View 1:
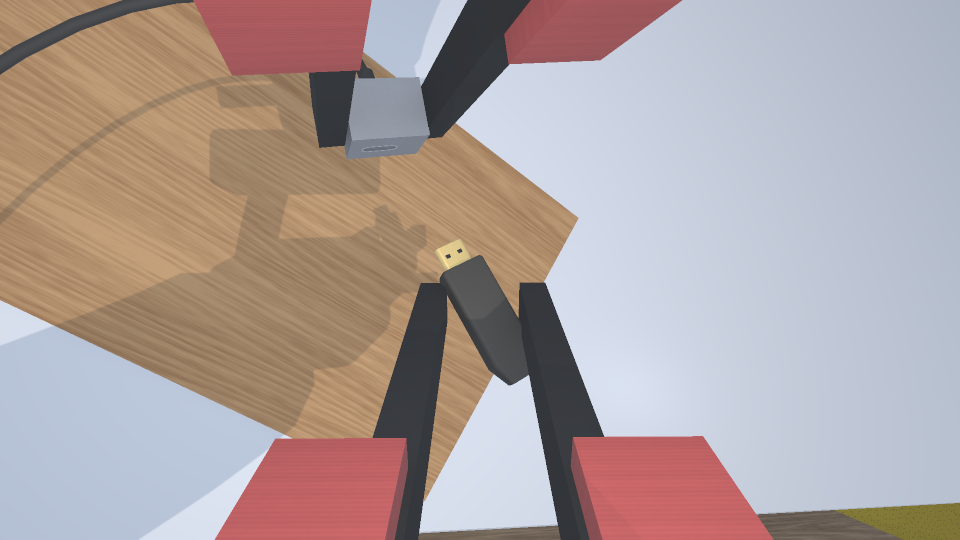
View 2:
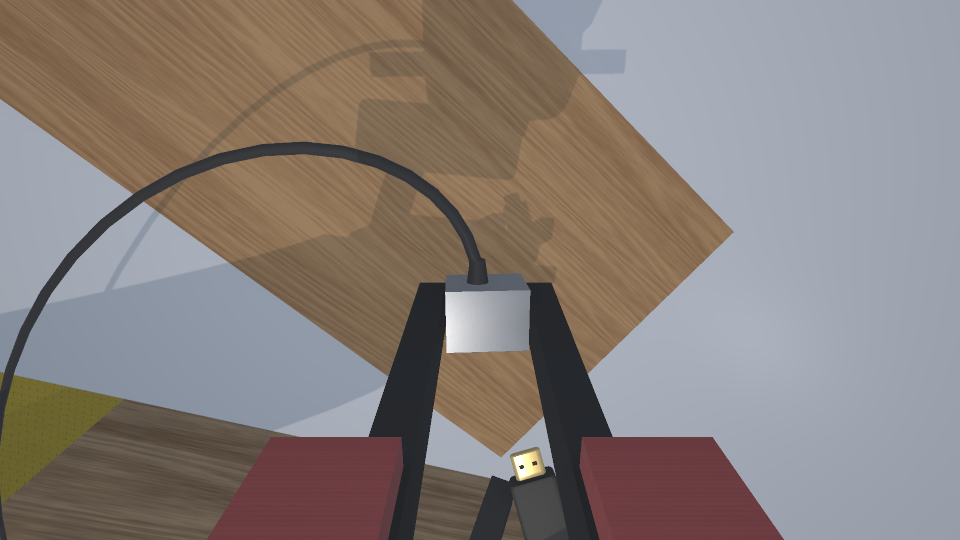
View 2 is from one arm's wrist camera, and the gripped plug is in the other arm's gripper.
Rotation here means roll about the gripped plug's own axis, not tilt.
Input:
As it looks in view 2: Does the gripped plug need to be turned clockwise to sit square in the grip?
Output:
yes
